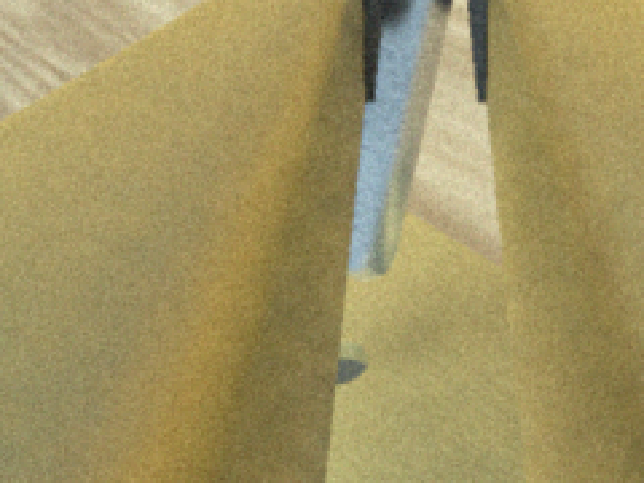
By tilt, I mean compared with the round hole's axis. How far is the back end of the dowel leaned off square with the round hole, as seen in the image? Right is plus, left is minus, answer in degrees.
15°
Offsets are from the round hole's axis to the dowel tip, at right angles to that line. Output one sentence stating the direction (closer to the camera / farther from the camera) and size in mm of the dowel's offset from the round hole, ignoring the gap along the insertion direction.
The dowel is 4 mm closer to the camera.
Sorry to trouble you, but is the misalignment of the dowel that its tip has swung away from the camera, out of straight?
Yes
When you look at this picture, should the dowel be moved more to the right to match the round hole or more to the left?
left
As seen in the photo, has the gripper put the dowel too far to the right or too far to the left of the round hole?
It has put it too far to the right.
